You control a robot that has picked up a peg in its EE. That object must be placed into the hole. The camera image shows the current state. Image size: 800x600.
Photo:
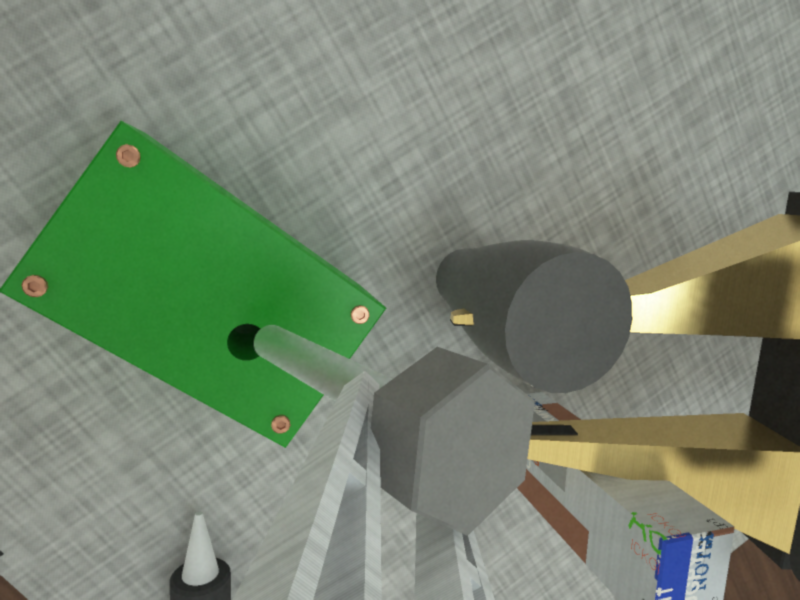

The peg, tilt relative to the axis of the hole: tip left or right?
left
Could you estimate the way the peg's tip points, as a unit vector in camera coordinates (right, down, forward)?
[-0.59, -0.15, 0.80]
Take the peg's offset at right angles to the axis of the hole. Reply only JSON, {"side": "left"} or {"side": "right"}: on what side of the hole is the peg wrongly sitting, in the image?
{"side": "right"}
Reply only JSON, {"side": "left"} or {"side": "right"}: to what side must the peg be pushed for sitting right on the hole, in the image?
{"side": "left"}
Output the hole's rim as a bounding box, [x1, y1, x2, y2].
[227, 323, 266, 360]
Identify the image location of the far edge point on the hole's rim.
(249, 360)
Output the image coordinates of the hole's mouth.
(247, 342)
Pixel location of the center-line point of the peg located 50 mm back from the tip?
(391, 405)
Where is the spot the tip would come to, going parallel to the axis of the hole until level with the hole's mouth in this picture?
(266, 327)
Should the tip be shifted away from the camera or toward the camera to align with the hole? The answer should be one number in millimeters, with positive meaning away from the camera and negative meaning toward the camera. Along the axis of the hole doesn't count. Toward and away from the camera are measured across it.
+3
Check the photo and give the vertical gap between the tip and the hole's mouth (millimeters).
12 mm
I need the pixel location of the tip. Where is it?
(269, 340)
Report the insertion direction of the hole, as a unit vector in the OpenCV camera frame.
[-0.28, -0.21, 0.94]
